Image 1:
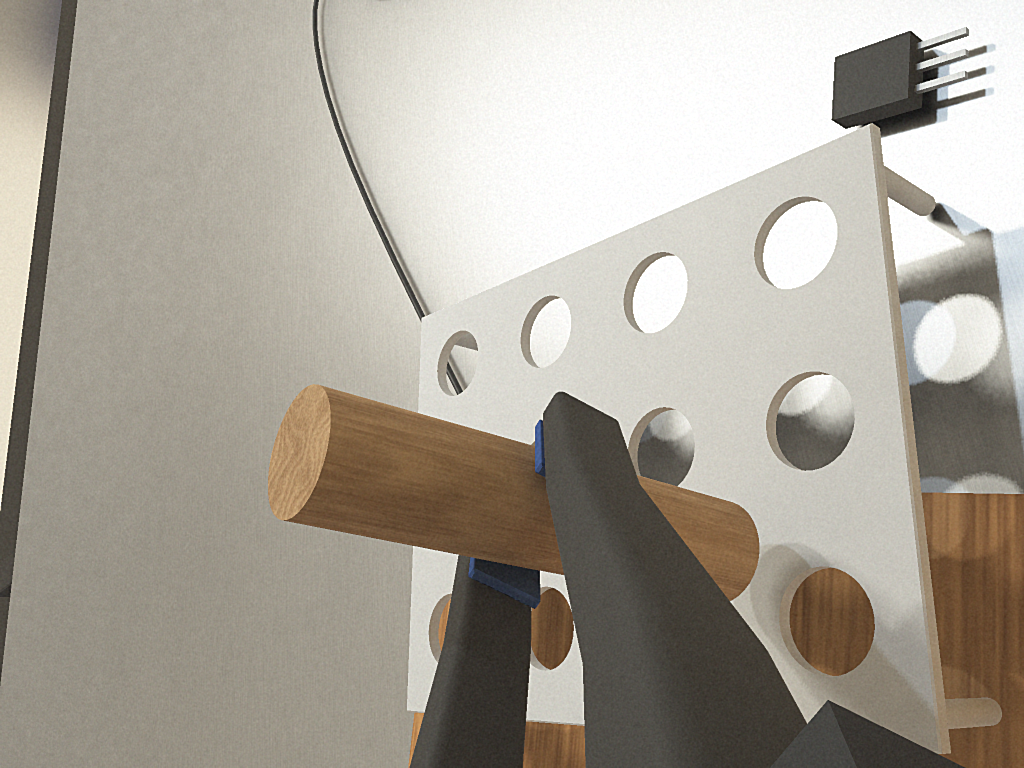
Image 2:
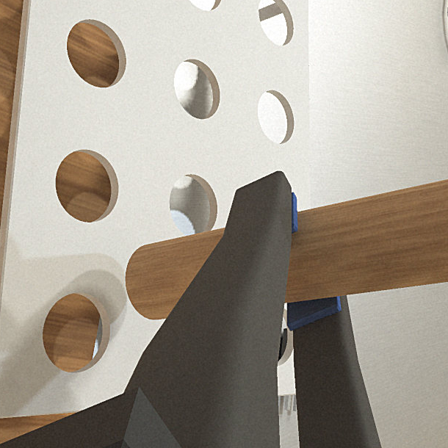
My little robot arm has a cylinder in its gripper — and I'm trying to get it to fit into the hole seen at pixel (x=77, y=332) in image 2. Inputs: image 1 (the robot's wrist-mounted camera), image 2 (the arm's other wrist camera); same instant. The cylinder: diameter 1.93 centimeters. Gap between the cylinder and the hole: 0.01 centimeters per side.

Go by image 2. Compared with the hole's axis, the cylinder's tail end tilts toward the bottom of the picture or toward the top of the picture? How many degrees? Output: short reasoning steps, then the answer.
Leading end at (153, 281)
50 mm back along its center line: (318, 252)
If it were straight, that would be at (306, 268)
The difference has a component of 15.8 px toward the top of the picture
At about 4.75 px/mm, that's 15.8 / 4.75 = 3.3 mm
Its tail end leans asin(3.3 / 50) = 4° that way, so its leading end points toward the bottom of the picture
=> 4 degrees up
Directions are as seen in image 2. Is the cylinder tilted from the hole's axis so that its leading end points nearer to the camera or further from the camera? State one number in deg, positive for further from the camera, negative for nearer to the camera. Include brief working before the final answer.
If it were straight, the cylinder would be seen about 39° from end-on
It's seen about 45° from end-on
Its tail end leans 45 - 39 = 6° further from the camera, so its leading end points nearer to the camera
=> -6
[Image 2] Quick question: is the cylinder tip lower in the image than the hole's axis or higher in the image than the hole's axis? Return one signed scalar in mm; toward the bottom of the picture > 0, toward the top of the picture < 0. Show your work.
Leading end at (153, 281), hole at (77, 332)
Gap along the axis ≈ 13.7 mm
Pushed straight in, it lands at (121, 284)
Its miss has a component of 45.6 px toward the top of the picture
Scale that way ≈ 3.94 px/mm
Offset = 45.6 / 3.94 = 11.6 mm
=> -11.6
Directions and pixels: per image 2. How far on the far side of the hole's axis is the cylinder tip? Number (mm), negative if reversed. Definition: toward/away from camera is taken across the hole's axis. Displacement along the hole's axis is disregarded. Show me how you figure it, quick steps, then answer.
Image 2: leading end at (153, 281), hole at (77, 332)
Image 1: leading end at (718, 551), hole at (825, 620)
Let g be the gap along the axis, d the offset away from image 2's camera, and s the offset downward in image 2
s ≈ -11.6 mm
In image 2 it looks 18.1 mm out along the axis: 0.55 g + 0.83 d + 0.05 s = 18.1
In image 1 it looks -11.3 mm across the axis (down is positive): -0.99 d - 0.15 s = -11.3
Solving: g = 14.1 mm, d = 13.2 mm
=> 13.2
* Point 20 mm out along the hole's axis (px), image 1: (759, 616)
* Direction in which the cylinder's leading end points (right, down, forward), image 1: [0.80, 0.26, 0.54]
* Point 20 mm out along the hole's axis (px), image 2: (126, 331)
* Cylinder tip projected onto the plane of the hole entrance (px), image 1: (762, 557)
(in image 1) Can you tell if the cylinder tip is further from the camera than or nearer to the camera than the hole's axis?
Further
